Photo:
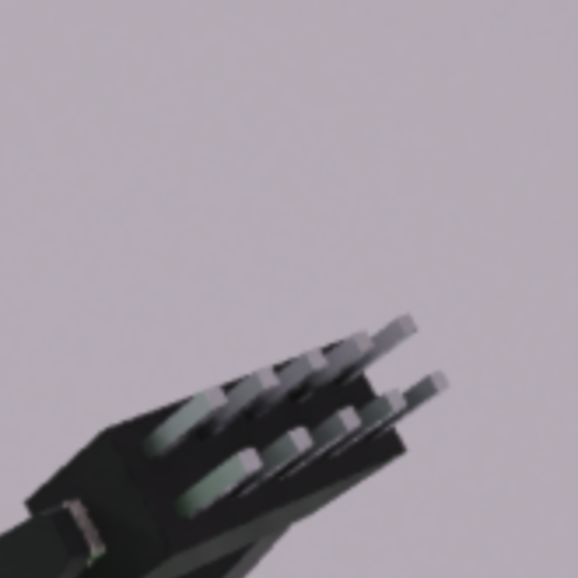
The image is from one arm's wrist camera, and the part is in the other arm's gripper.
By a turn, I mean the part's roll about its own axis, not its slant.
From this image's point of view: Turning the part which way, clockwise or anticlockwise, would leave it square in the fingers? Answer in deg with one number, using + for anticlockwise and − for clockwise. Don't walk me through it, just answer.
0.0
